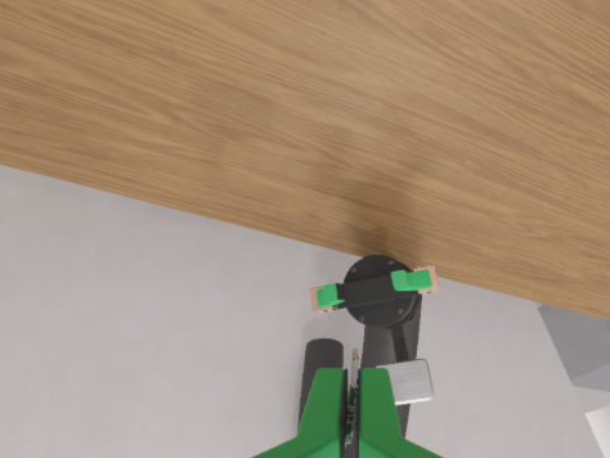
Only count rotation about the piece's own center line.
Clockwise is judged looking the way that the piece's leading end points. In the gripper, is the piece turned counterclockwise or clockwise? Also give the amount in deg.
6° clockwise

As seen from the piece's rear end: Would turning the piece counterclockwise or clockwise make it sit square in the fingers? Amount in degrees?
6° counterclockwise

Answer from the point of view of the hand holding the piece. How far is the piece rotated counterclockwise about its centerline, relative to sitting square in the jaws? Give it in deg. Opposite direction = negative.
-6

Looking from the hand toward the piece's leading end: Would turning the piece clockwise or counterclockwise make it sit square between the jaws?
Counterclockwise
